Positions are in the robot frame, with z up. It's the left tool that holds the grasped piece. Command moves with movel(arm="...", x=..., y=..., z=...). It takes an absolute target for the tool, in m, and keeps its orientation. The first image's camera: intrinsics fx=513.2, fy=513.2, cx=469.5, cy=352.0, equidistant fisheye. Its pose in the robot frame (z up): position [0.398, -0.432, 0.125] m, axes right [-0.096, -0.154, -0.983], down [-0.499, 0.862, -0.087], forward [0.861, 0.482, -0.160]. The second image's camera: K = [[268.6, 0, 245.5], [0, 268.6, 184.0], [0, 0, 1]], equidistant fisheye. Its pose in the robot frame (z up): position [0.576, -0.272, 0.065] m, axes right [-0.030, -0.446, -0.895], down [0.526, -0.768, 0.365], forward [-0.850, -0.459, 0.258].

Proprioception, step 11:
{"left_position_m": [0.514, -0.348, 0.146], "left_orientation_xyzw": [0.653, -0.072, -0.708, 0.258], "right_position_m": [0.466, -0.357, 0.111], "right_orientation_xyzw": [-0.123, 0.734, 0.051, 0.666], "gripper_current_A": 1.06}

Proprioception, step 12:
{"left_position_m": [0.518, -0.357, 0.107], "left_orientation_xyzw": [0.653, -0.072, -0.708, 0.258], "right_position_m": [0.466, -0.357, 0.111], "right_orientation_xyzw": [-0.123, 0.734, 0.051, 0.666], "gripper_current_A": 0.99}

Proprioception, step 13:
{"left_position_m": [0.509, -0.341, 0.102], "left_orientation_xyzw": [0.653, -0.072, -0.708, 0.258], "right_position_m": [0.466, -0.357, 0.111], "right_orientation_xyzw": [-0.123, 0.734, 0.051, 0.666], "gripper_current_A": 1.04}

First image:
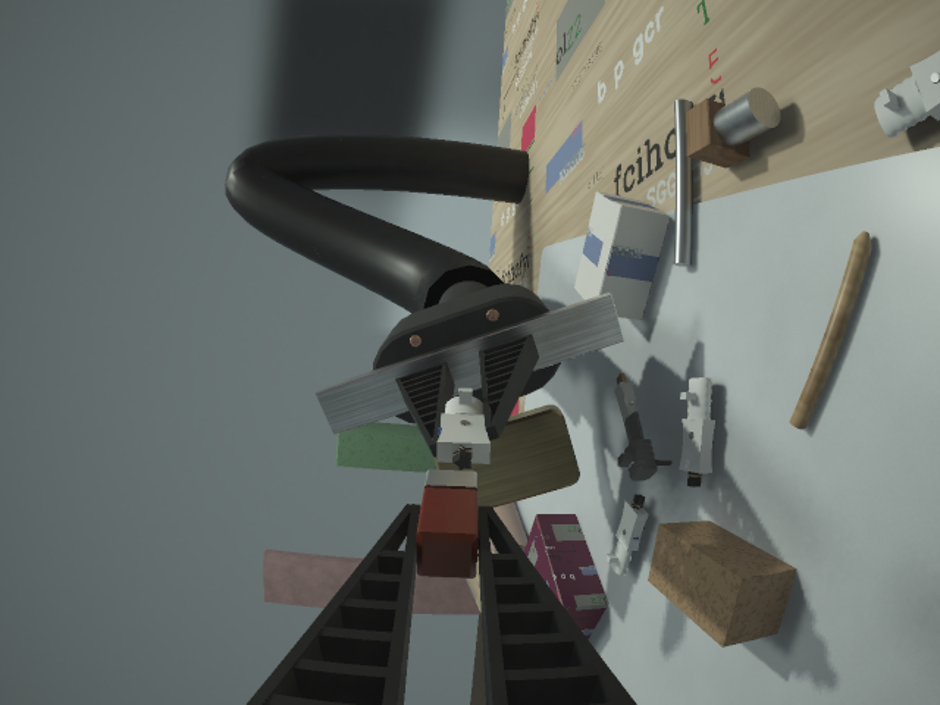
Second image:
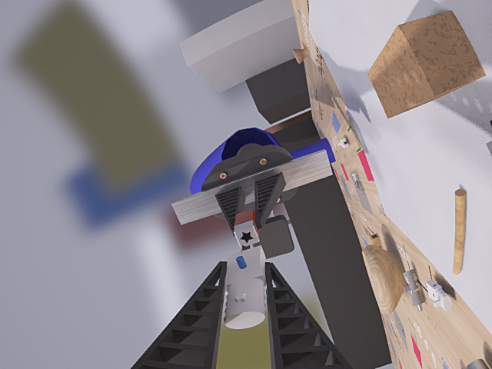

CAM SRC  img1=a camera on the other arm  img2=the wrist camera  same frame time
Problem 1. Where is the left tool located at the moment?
[0.509, -0.341, 0.102]
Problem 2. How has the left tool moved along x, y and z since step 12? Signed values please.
[-0.009, 0.016, -0.005]
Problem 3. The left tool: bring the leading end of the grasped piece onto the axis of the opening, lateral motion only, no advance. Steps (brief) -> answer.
Now at [0.509, -0.341, 0.102]
Move by [0.002, -0.005, 0.003]
x: 0.509 + 0.002 = 0.511
y: -0.341 - 0.005 = -0.346
z: 0.102 + 0.003 = 0.105
Answer: movel(arm="left", x=0.511, y=-0.346, z=0.105)
